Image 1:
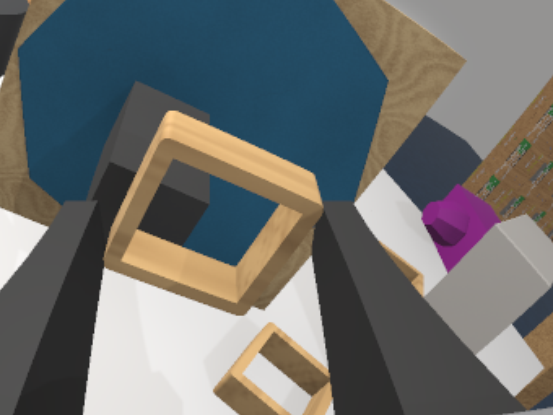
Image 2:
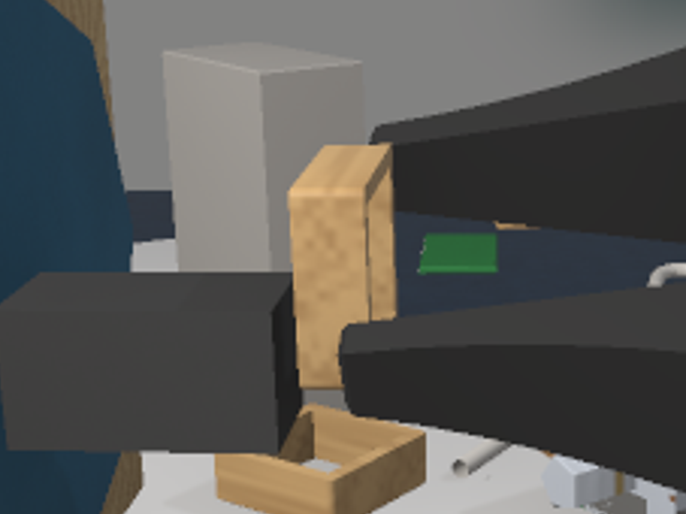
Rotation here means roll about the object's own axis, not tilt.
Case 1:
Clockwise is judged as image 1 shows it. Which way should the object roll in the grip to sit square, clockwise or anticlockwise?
anticlockwise
